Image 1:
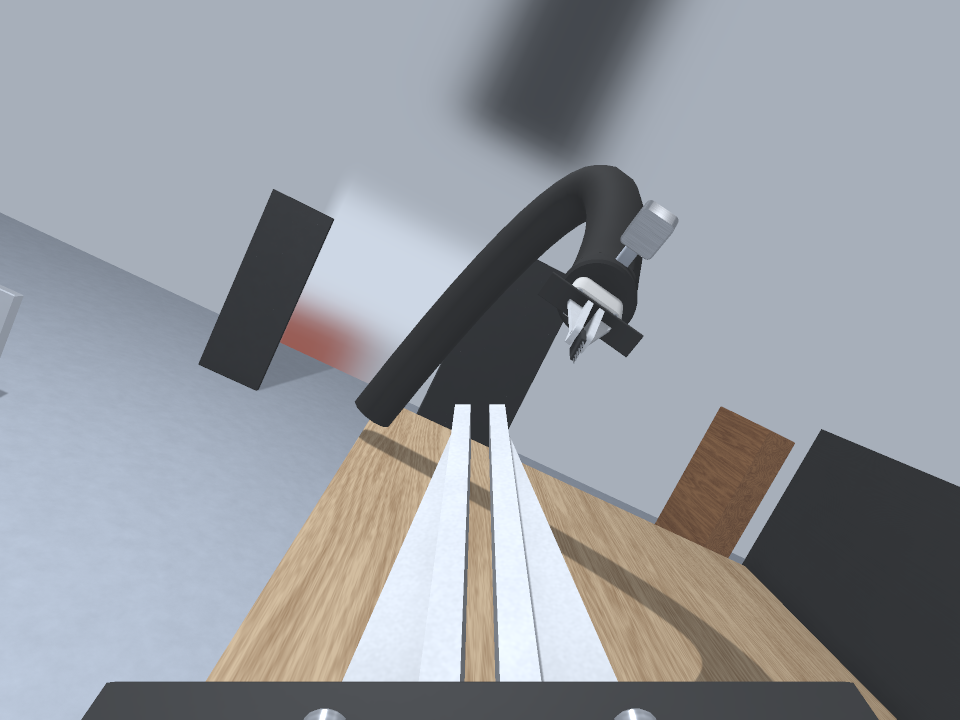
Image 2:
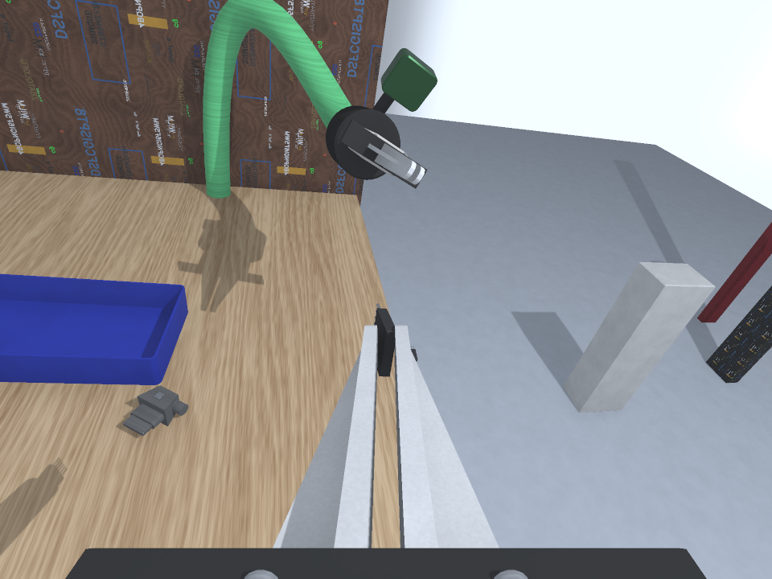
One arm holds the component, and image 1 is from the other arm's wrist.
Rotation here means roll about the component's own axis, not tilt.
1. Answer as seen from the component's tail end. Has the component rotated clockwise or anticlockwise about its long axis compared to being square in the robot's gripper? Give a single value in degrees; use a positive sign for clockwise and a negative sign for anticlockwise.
8
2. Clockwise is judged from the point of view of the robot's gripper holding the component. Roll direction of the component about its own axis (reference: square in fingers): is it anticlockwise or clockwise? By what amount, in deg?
clockwise, 8°
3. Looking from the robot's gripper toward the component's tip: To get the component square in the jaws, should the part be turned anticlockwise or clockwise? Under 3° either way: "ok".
anticlockwise
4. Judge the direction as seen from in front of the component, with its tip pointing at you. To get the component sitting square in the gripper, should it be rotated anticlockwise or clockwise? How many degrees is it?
clockwise, 8°
